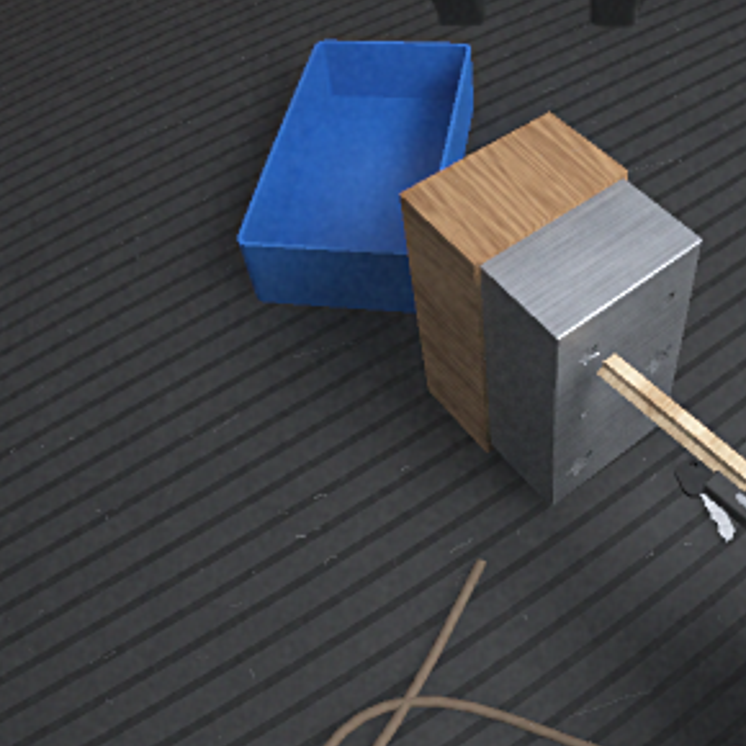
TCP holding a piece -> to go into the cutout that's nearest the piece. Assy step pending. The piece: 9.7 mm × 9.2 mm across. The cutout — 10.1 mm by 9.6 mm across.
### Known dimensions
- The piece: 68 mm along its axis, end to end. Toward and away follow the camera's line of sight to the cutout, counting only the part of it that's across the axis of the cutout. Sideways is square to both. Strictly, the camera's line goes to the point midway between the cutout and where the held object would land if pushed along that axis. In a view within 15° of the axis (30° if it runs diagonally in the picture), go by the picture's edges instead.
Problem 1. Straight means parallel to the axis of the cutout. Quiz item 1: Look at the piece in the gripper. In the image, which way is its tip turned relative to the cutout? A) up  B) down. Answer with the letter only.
B

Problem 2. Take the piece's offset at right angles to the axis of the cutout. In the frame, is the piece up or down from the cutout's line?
It's up from the line in the frame.
